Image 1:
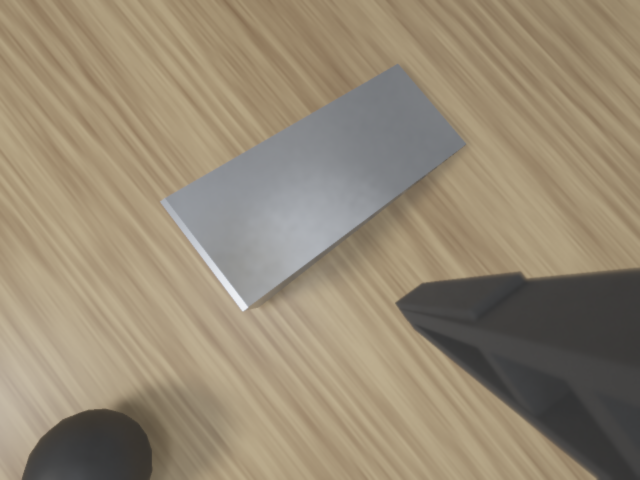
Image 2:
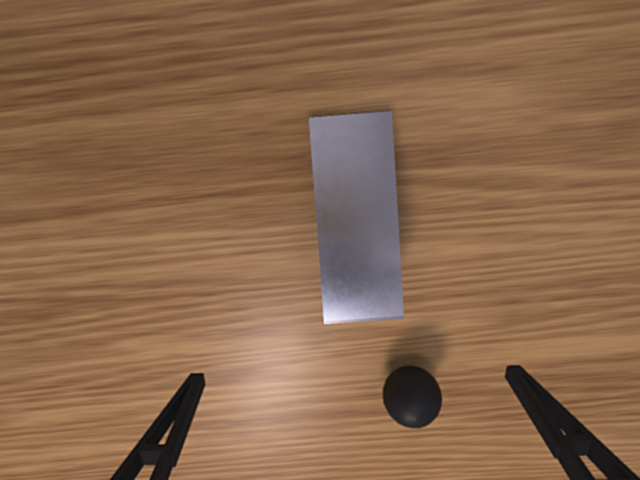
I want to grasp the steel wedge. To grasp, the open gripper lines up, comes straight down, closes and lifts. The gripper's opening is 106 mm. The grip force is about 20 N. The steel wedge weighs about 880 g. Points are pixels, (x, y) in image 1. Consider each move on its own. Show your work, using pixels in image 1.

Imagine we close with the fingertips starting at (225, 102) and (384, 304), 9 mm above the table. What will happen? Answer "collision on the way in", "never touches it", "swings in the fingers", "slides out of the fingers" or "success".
Way in: clear.
The fingers overlap it by 19 mm from their tips.
Width at the pads: 46 mm
Once gripped, the pads press on it head-on.
Weight: about 880 g
Center of mass: (299, 199), 1 mm horizontally from the middle of where it's gripped
The pads can hold that.
Answer: success

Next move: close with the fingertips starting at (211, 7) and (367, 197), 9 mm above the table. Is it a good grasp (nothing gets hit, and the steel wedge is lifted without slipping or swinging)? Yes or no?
Way in: a finger hits the steel wedge at (367, 197).
Answer: No

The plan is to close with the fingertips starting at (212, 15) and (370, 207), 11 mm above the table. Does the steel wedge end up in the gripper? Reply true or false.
Way in: a finger hits the steel wedge at (373, 213).
Answer: false
